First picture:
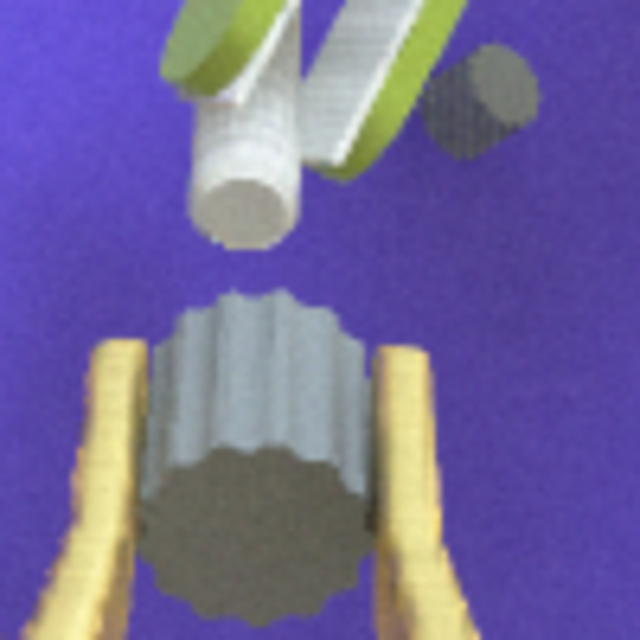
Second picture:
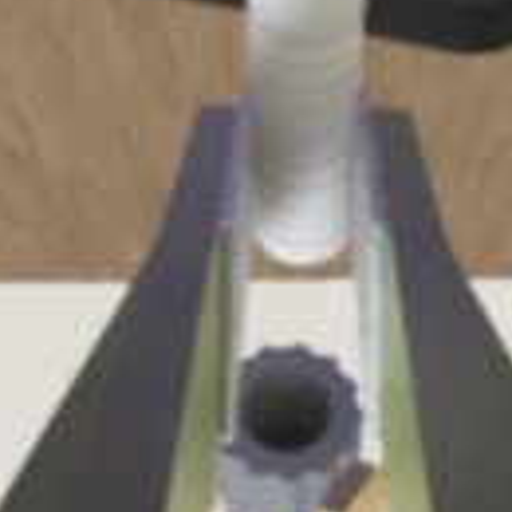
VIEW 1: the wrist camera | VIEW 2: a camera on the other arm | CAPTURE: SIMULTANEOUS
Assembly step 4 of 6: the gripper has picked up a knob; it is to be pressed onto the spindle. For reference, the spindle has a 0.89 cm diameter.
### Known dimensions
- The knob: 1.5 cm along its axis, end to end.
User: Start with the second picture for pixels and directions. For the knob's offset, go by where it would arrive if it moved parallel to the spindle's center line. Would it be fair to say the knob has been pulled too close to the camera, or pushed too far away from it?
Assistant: pulled

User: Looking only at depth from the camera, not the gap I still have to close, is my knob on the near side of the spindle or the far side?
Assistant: It's on the near side.

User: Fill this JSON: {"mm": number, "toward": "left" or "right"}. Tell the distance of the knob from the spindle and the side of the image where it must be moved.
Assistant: {"mm": 1.4, "toward": "right"}

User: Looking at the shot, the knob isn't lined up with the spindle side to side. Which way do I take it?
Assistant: Right
